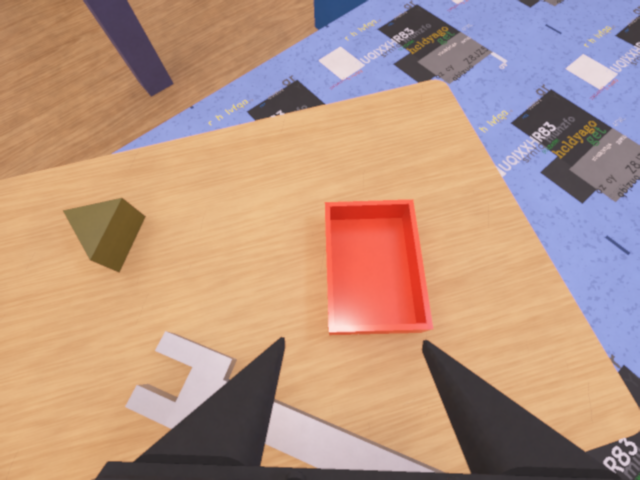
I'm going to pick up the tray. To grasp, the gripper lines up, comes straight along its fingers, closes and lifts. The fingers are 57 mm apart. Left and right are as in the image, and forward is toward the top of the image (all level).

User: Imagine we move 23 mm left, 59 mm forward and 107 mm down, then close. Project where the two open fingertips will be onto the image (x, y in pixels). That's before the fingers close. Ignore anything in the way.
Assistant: (278, 274) and (347, 275)

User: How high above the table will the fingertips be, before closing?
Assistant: 10 mm

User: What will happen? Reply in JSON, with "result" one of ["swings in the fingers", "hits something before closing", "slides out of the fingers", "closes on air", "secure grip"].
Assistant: {"result": "secure grip"}

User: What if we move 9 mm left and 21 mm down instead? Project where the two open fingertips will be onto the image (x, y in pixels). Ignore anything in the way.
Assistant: (272, 344) and (390, 347)
